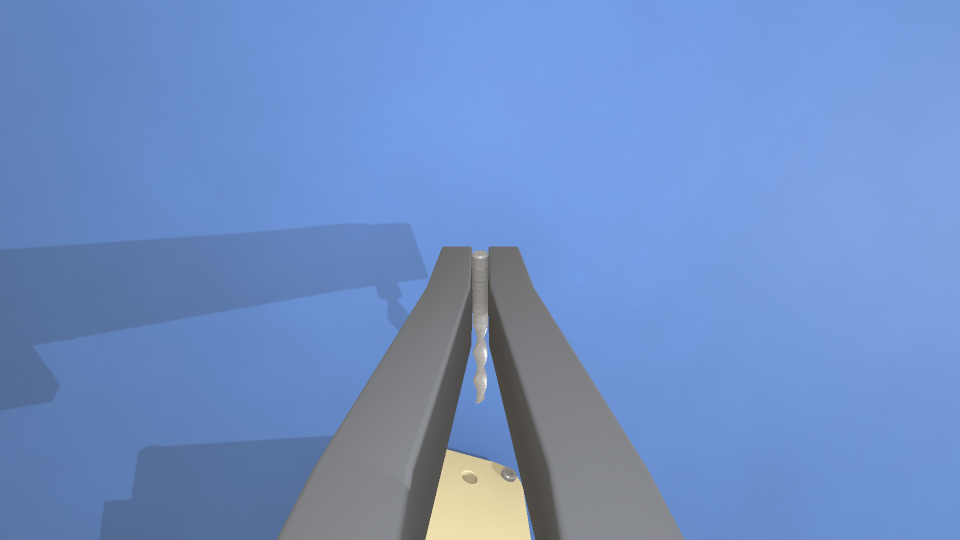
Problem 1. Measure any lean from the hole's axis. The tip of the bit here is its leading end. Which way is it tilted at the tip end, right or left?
right
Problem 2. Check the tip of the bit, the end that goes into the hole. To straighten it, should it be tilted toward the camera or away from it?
Toward the camera
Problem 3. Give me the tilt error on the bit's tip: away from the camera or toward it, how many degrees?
Away from the camera, 17°
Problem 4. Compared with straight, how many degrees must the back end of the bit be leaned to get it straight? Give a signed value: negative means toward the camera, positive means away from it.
+17°
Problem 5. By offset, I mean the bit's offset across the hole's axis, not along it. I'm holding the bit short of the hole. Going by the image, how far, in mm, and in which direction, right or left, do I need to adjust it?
6.4 mm, right
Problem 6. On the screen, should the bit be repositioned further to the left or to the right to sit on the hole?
It should be repositioned further to the right.
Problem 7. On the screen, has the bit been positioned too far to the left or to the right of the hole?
It has been positioned too far to the left.
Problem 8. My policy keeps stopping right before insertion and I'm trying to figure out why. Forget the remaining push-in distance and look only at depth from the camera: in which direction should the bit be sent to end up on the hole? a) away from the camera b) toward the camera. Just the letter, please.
a
